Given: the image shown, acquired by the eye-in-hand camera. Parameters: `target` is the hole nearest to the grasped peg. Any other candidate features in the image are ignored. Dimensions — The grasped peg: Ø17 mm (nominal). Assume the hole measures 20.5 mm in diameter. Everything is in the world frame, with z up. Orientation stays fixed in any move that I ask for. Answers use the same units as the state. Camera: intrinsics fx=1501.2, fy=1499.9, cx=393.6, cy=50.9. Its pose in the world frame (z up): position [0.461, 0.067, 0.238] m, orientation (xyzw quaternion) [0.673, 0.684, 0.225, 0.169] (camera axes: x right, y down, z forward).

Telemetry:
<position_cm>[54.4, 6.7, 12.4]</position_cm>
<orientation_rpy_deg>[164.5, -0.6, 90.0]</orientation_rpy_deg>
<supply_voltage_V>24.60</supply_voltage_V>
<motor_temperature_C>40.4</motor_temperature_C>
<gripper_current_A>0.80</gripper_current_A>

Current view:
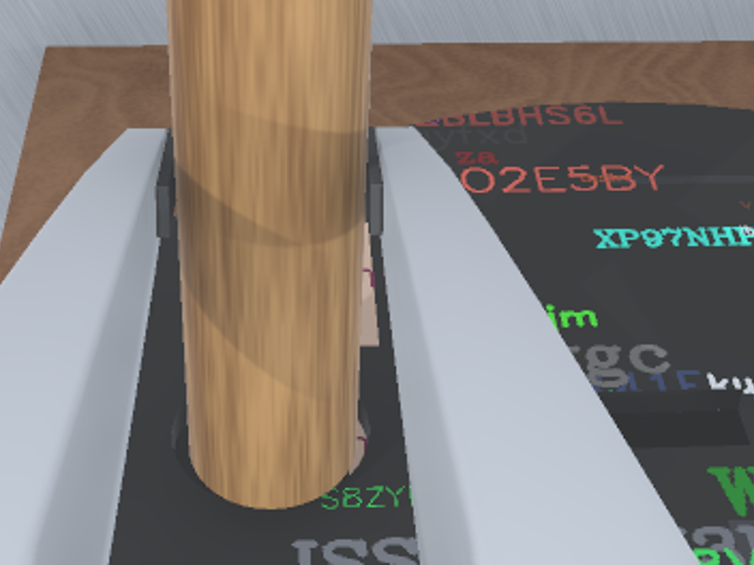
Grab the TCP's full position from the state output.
[54.4, 6.7, 12.4]
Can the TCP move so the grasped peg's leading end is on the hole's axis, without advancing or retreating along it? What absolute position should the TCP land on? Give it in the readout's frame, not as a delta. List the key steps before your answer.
Now at [54.4, 6.7, 12.4]
Move by [0.0, 0.0, -0.4]
x: 54.4 + 0.0 = 54.4
y: 6.7 + 0.0 = 6.7
z: 12.4 - 0.4 = 12.0
So: [54.4, 6.7, 12.0]
